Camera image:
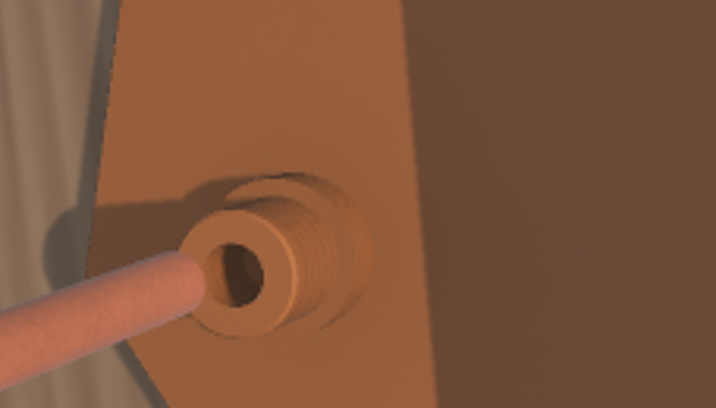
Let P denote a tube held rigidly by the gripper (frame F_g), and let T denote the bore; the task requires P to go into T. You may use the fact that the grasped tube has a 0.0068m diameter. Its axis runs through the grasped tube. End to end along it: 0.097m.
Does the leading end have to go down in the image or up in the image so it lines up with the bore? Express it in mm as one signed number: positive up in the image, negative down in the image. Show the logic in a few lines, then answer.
Leading end at (175, 283), bore at (233, 275)
Gap along the axis ≈ 12.7 mm
Pushed straight in, it lands at (226, 264)
Its miss has a component of 12.6 px up in the image
Scale that way ≈ 9.18 px/mm
Offset = 12.6 / 9.18 = 1.4 mm
Final answer: -1.4

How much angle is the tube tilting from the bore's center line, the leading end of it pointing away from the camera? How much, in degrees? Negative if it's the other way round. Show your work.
Leading end at (175, 283)
30 mm back along its center line: (27, 339)
If it were straight, that would be at (32, 336)
The difference has a component of 5.5 px away from the camera
At about 9.3 px/mm, that's 5.5 / 9.3 = 0.6 mm
Its back end leans asin(0.6 / 30) = 1° that way, so its leading end points towards the camera
Final answer: -1

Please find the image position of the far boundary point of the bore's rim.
(205, 285)

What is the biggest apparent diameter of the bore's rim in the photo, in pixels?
65 px

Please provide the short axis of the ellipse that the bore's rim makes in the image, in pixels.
59 px
